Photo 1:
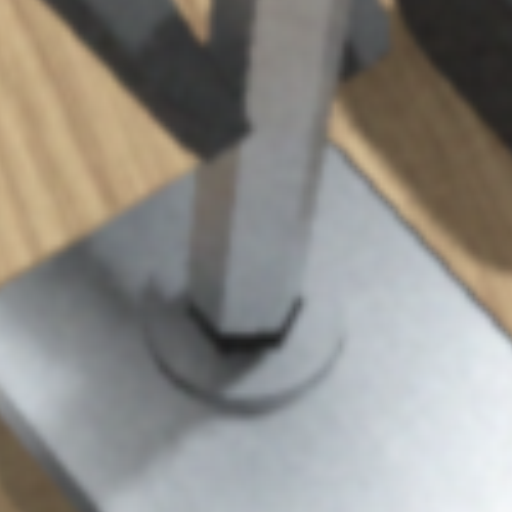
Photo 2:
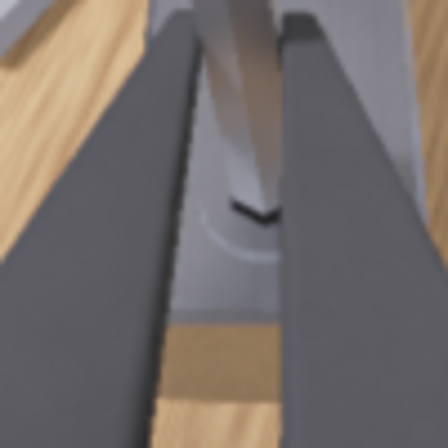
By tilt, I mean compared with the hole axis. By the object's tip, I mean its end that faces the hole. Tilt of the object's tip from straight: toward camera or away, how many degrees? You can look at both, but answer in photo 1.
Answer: Toward, 3°
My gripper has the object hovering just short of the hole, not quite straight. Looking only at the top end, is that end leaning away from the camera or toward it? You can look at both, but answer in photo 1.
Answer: Away from the camera.
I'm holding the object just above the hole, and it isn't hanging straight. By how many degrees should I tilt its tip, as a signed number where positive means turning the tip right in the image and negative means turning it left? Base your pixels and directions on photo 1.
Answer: 5°
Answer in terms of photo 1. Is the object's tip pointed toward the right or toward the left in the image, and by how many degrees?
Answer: Toward the left, 5°
